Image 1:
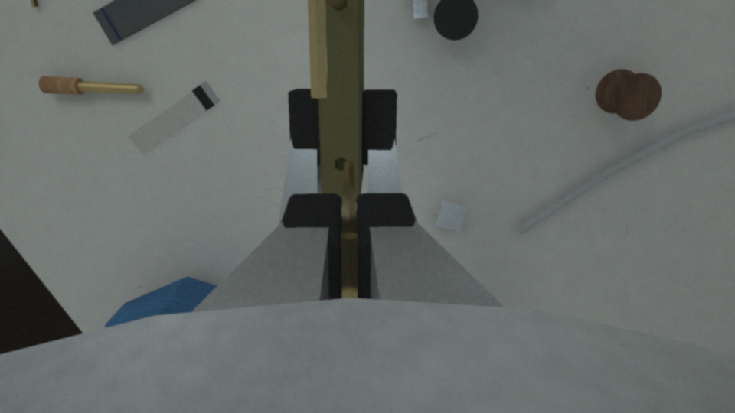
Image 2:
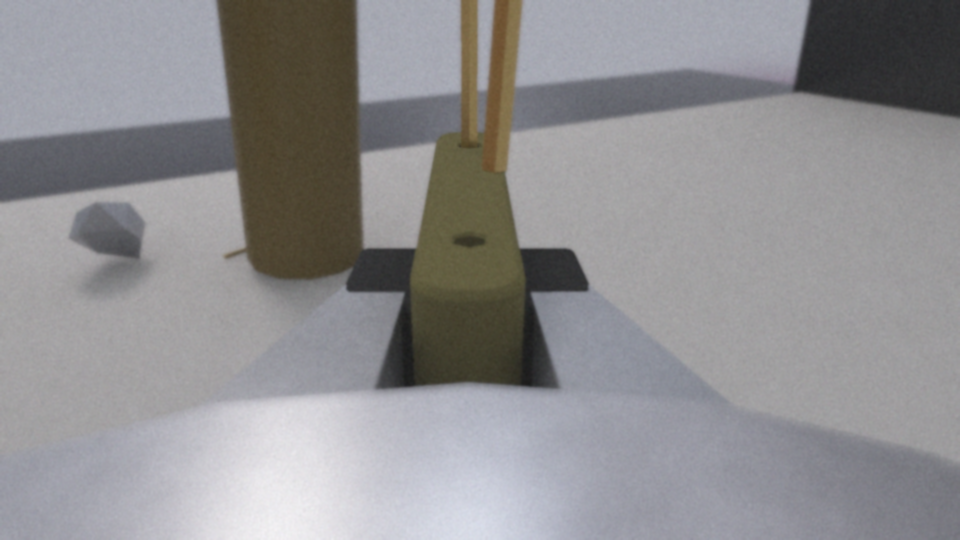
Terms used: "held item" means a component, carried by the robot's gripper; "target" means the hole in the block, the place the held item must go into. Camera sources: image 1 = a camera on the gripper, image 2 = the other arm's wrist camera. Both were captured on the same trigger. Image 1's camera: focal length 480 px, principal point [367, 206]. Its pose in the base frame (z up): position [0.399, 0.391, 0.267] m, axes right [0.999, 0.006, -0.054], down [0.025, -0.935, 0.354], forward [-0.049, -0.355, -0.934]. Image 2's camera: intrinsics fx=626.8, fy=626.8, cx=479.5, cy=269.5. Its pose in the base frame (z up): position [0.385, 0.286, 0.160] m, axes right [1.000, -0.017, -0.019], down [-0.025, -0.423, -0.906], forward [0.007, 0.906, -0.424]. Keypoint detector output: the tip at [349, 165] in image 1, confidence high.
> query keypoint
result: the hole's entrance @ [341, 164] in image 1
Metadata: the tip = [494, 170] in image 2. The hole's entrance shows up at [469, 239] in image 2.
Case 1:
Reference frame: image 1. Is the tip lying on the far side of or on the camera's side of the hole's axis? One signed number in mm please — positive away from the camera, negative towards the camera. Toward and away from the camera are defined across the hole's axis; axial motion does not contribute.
-2.5
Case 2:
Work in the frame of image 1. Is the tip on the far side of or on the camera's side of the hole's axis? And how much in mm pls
camera's side, 2.5 mm
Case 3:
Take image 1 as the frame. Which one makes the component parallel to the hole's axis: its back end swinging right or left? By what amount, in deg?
left, 3.5°
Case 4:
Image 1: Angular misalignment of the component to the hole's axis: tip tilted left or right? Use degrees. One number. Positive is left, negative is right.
3.5
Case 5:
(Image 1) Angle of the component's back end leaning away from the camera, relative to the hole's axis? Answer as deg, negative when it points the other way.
-1.2
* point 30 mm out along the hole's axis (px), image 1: [331, 200]
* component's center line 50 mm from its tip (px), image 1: [349, 243]
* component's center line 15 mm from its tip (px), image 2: [505, 28]
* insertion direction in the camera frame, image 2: [-0.01, 0.90, 0.43]
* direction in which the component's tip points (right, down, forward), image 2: [-0.07, 0.90, 0.42]
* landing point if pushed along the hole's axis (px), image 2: [492, 233]
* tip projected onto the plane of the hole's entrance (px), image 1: [350, 158]
